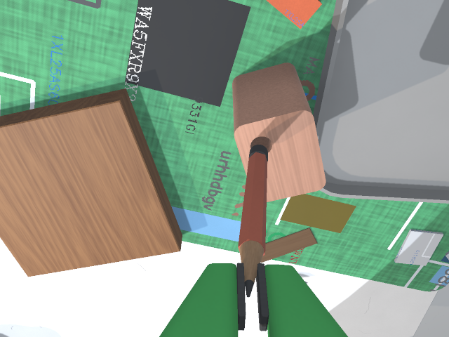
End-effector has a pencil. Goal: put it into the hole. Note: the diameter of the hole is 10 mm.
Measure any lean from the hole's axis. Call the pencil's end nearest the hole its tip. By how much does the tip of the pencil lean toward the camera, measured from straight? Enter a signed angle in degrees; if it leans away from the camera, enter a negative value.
-10°
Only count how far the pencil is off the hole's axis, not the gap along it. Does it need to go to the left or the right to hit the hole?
right
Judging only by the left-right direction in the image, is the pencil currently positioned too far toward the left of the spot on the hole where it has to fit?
Yes
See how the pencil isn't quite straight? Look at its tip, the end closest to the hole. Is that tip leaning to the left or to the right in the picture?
Right
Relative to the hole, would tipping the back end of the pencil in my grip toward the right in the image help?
Yes
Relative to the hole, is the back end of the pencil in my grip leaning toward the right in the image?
No
